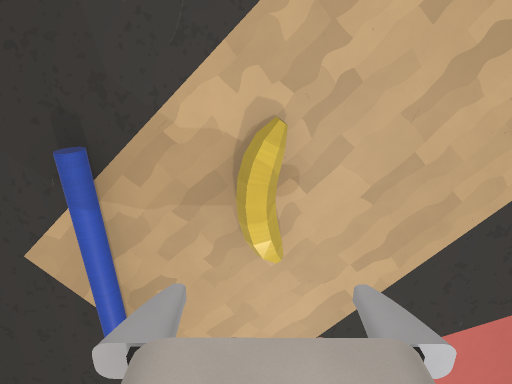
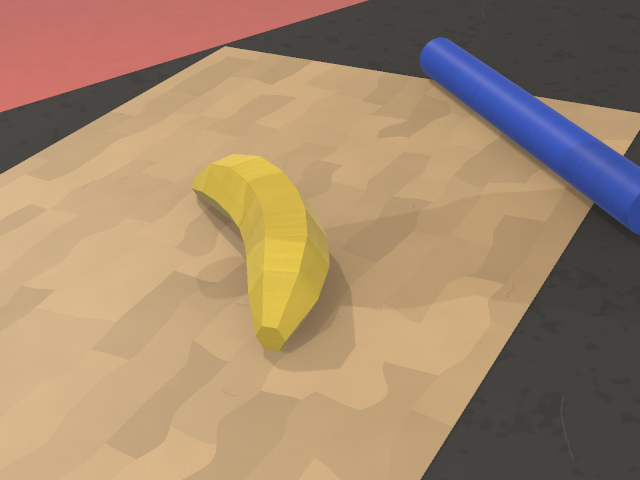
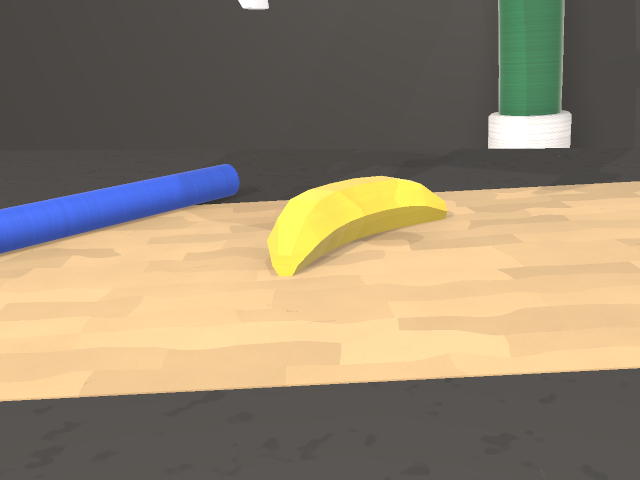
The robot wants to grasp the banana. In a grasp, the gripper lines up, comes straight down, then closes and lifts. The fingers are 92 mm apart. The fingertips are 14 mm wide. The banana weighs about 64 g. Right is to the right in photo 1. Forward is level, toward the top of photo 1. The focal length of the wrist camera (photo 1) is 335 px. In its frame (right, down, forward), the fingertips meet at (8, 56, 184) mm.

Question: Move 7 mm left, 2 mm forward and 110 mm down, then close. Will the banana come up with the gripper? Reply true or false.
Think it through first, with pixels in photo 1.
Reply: Open fingertips: (201, 207) and (309, 208)
Their height above the table: 8 mm
Way in: clear.
The fingers overlap it by 20 mm from their tips.
Width at the pads: 32 mm
Once gripped, the pads press on it about 5° from head-on.
Weight: about 64 g
Center of mass: (261, 199), 12 mm horizontally from the middle of where it's gripped
The pads can hold that.
Answer: true
